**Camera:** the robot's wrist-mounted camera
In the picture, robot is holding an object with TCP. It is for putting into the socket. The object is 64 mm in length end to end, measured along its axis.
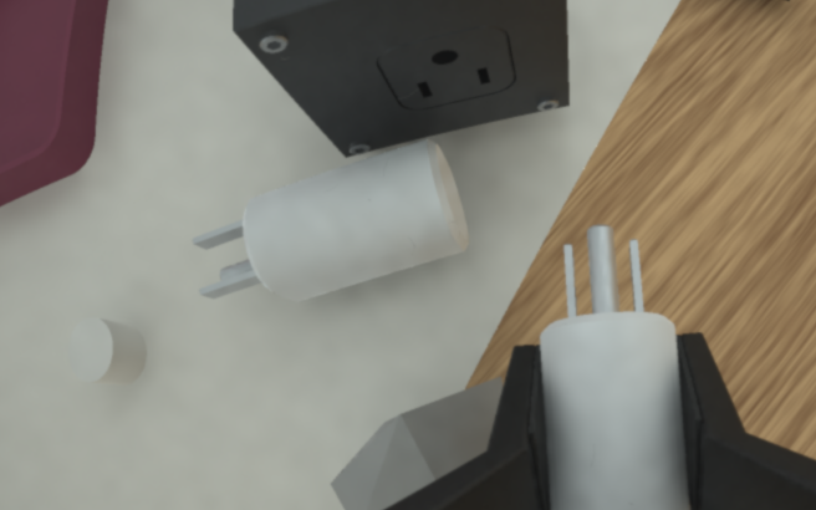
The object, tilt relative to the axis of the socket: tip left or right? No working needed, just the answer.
Right
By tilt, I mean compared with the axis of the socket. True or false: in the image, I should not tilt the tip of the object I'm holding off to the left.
False
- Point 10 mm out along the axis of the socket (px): [457, 114]
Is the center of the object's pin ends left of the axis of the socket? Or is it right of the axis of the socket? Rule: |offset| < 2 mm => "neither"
Right
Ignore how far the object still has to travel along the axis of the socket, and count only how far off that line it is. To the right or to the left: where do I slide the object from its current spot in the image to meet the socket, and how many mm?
To the left, 22.2 mm
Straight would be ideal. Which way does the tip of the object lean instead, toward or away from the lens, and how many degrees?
Away from the lens, 4°
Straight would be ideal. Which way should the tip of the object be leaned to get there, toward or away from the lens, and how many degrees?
Toward the lens, 4°
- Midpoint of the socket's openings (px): [450, 71]
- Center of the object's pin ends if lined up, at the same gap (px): [483, 258]
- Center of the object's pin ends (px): [600, 237]
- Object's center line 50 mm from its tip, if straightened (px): [660, 497]
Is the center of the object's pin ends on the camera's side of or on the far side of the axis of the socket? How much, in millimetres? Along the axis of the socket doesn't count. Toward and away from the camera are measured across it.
Far side, 3.3 mm
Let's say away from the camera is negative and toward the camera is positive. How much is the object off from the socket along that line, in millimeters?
-3.3 mm
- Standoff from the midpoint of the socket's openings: 40.0 mm
